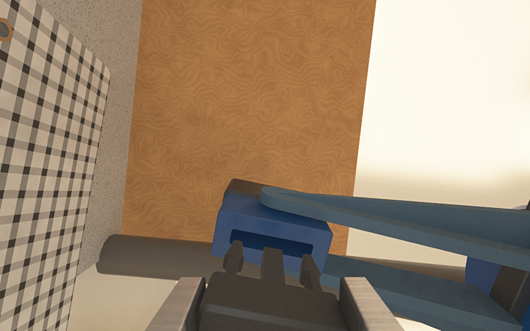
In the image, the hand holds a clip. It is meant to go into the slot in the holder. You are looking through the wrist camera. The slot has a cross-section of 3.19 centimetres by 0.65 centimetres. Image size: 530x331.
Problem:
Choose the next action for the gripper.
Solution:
It's lined up and straight, so slide it straight in.
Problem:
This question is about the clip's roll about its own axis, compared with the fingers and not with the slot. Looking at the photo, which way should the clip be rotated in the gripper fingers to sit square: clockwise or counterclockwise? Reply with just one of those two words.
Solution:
counterclockwise
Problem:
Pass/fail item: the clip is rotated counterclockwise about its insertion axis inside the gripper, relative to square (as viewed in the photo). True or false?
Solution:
False
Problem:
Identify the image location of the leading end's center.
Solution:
[271, 255]
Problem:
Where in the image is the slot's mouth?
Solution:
[271, 244]
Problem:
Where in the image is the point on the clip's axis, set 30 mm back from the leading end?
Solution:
[273, 321]
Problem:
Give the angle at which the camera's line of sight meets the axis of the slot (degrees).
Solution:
28°
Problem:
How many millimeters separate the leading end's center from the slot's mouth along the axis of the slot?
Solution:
8 mm
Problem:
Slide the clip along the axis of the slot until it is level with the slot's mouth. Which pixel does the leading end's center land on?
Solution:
[271, 244]
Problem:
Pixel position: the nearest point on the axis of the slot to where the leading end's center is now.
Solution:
[271, 254]
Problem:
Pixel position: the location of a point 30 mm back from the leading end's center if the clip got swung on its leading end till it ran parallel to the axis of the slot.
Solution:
[273, 321]
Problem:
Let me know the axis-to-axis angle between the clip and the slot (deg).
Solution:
0°
